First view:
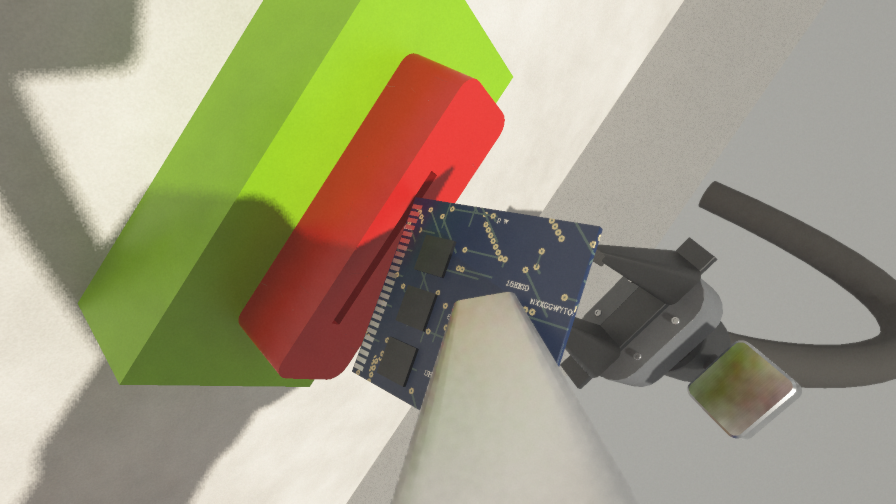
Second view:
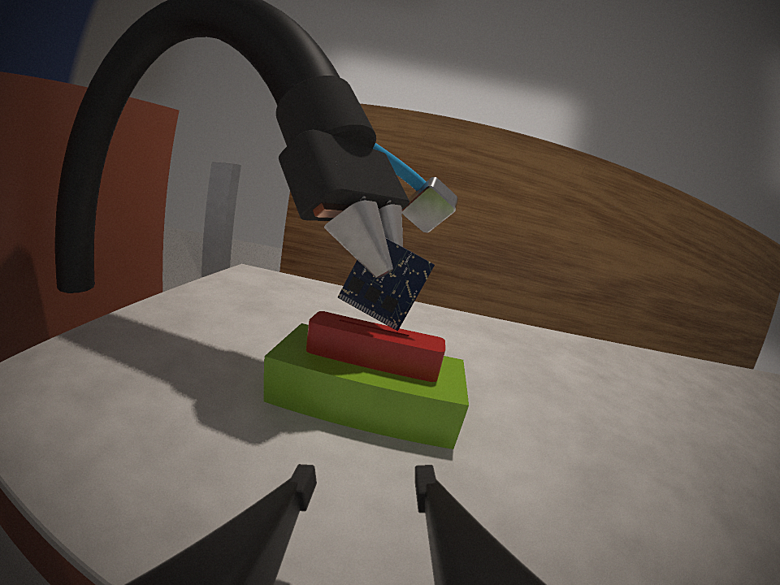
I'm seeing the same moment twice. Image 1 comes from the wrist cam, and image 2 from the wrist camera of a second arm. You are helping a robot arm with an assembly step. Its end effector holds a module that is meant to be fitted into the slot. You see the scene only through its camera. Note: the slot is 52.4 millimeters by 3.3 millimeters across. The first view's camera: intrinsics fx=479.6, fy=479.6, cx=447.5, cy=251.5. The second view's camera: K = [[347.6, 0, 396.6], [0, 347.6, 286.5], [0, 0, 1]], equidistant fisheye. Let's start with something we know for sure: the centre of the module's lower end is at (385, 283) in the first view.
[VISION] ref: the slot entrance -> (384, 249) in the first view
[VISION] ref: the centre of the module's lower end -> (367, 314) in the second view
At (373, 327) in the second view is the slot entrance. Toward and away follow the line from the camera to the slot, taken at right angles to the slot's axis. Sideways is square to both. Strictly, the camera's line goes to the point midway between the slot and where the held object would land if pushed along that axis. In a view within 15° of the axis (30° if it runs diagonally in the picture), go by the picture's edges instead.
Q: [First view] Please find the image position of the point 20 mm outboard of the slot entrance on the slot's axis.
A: (430, 286)
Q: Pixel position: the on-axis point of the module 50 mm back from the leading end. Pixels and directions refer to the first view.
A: (542, 337)
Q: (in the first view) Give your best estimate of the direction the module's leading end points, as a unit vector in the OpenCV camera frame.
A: [-0.74, -0.18, 0.65]
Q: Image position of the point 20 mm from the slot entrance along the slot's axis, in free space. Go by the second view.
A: (378, 302)
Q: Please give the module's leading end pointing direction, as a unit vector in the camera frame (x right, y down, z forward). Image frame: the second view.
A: [-0.48, 0.87, 0.10]
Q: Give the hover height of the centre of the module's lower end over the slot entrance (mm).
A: 8.5 mm
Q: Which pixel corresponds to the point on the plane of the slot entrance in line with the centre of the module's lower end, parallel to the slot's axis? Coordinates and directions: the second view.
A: (365, 325)
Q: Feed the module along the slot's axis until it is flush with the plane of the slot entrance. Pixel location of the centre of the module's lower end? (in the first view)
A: (367, 267)
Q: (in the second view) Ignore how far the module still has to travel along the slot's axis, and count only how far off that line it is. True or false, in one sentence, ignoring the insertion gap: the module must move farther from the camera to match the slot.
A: False, it must not move farther from the camera.
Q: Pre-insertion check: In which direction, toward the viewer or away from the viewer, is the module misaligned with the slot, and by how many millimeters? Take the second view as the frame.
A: Away from the viewer, 3.0 mm
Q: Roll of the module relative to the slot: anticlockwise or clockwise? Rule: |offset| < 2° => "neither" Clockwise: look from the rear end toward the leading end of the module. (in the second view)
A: neither
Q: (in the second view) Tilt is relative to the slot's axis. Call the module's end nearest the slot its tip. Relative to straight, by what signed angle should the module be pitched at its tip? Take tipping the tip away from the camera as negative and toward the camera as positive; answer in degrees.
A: -7.4°
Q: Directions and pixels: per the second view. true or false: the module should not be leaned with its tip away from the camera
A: false
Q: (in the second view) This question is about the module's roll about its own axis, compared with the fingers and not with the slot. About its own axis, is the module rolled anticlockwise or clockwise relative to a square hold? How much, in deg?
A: anticlockwise, 22.3°
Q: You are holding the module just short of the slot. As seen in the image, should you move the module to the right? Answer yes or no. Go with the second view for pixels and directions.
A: Yes
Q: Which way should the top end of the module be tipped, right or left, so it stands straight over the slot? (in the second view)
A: It should be tipped left.
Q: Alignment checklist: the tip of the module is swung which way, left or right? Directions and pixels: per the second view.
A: left
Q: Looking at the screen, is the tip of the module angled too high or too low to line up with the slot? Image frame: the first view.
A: Too low
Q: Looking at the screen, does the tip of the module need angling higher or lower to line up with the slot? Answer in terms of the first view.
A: Higher
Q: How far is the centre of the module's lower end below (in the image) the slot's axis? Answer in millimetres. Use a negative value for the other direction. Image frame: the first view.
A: 7.0
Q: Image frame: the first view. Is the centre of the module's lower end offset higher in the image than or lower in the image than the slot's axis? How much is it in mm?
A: lower, 7.0 mm
